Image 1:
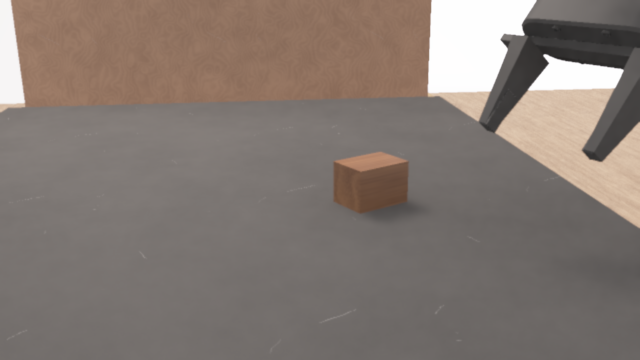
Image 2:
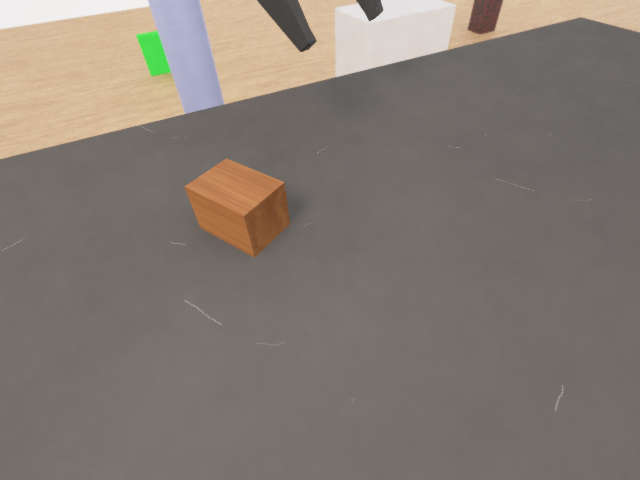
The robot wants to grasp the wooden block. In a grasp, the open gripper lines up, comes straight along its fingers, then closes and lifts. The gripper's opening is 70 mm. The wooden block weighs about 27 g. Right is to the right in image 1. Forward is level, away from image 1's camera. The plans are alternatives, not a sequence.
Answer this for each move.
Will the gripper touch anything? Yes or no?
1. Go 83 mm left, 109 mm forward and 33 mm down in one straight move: No
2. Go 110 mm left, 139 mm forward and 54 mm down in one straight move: Yes
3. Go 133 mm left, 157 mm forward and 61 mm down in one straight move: Yes
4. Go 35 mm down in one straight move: No
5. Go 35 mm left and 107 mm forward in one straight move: No
